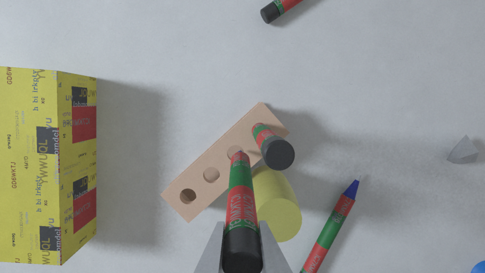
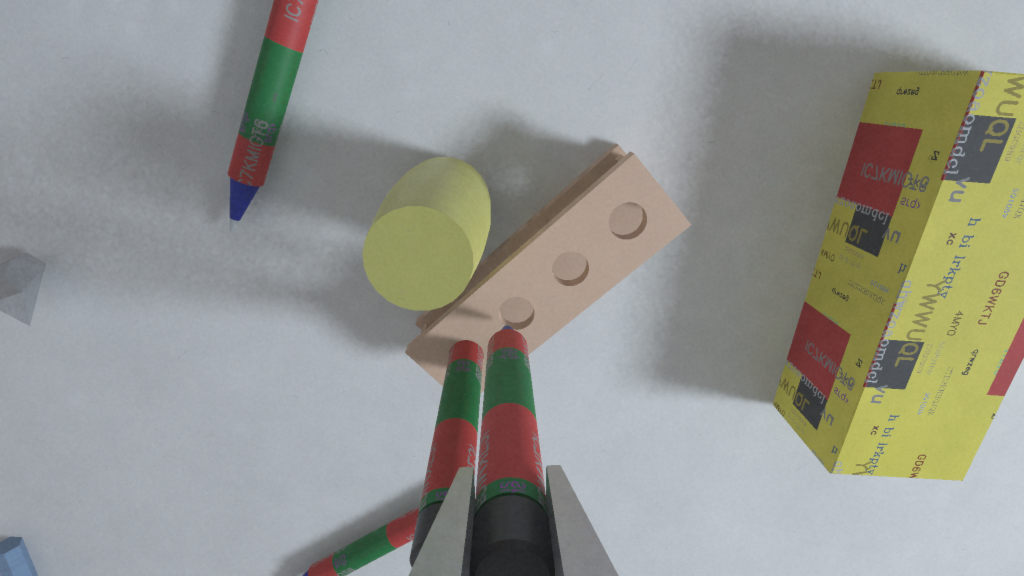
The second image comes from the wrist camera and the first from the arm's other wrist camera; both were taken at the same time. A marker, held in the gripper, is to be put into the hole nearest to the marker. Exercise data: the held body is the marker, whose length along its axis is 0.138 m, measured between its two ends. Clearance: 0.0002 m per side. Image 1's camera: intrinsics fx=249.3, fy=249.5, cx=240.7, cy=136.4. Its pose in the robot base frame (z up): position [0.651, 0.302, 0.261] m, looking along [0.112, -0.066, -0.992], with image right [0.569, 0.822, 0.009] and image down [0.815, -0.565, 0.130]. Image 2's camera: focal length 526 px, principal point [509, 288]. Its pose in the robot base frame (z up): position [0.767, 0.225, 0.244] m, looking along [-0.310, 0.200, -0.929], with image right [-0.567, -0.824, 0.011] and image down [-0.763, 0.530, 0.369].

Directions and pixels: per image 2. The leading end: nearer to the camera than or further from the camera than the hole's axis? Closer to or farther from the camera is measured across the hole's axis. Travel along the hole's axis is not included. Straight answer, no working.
Further

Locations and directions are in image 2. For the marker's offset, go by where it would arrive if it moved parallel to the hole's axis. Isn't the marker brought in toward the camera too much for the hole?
No

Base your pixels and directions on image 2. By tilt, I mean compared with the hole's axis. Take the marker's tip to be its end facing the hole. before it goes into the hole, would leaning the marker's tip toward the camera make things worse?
no

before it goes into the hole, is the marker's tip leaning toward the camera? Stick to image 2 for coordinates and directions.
no

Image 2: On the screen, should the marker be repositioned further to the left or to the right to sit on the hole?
It should be repositioned further to the right.

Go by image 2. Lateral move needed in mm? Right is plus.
4.3 mm
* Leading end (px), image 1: [240, 150]
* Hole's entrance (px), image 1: [235, 153]
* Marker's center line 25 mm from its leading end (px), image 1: [240, 160]
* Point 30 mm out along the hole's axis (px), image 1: [235, 160]
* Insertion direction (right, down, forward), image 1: [-0.01, -0.13, 0.99]
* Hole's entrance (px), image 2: [516, 313]
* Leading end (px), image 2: [507, 325]
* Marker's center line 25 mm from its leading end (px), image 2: [507, 346]
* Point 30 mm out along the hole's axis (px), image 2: [518, 346]
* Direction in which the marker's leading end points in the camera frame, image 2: [-0.01, -0.25, 0.97]
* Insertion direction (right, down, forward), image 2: [-0.01, -0.37, 0.93]
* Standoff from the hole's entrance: 4.7 mm
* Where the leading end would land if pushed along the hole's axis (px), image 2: [507, 320]
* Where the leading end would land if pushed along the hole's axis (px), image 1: [240, 149]
